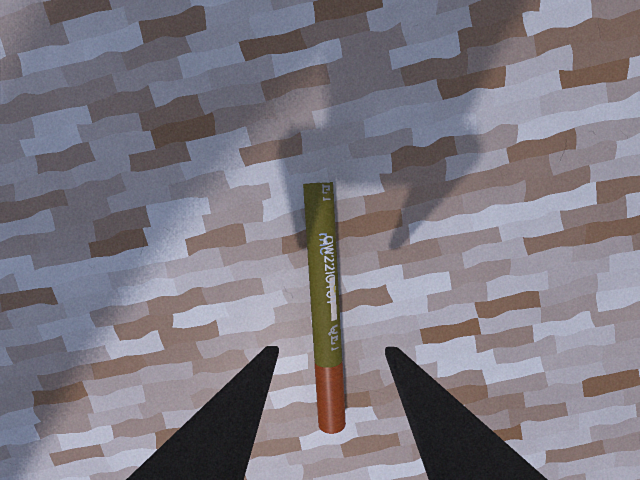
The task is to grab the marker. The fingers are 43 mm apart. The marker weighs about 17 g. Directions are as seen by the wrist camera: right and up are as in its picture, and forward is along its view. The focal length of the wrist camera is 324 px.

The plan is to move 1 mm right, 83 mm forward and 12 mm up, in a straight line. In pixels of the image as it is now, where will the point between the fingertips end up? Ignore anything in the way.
(329, 290)

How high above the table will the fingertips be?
-26 mm

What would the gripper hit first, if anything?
The table

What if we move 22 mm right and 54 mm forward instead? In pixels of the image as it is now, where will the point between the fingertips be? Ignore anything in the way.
(366, 318)

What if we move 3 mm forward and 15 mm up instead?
(331, 312)

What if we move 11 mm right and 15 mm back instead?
(365, 365)

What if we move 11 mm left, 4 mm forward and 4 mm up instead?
(305, 338)

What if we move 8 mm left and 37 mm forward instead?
(313, 326)

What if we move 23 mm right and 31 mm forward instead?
(374, 329)

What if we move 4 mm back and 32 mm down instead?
(332, 434)

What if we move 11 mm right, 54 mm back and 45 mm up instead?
(384, 240)
